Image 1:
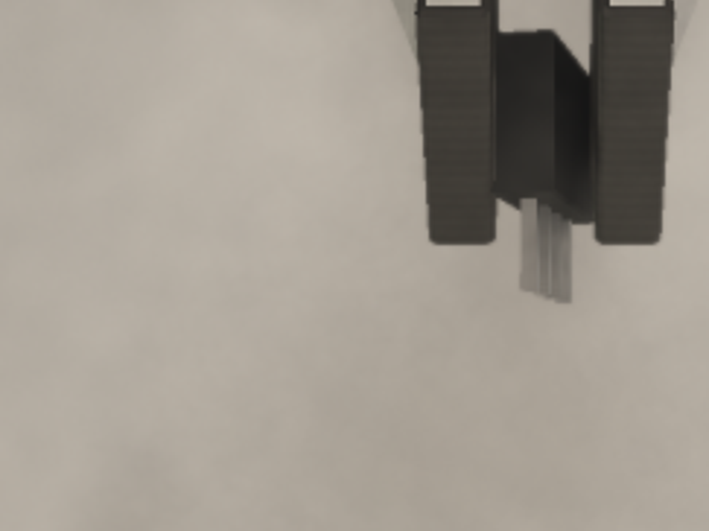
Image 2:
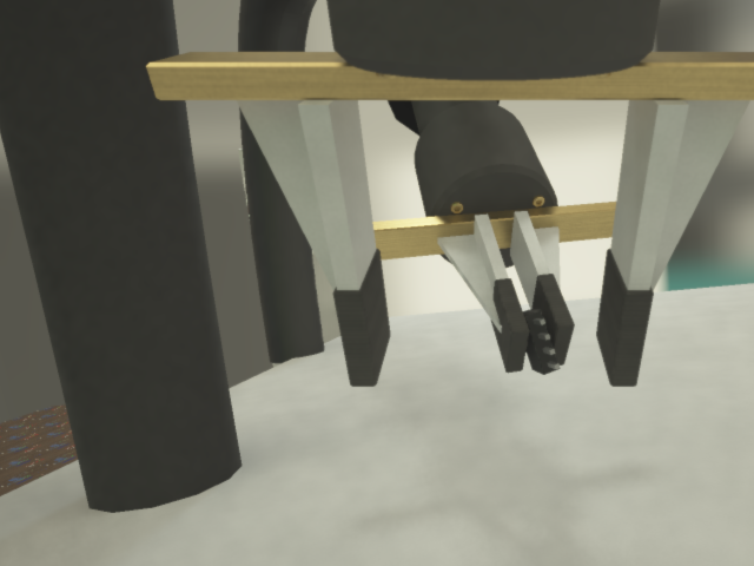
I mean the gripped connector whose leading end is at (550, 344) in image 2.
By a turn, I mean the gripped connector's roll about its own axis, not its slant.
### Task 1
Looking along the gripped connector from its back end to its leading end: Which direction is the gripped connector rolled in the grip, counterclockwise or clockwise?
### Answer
Clockwise

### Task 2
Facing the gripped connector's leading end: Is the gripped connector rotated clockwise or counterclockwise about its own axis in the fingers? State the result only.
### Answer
Counterclockwise

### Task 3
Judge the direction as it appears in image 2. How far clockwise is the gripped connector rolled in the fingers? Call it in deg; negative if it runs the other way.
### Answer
-13

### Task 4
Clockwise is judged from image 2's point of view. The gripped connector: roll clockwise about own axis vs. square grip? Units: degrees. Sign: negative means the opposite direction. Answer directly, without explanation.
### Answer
-13
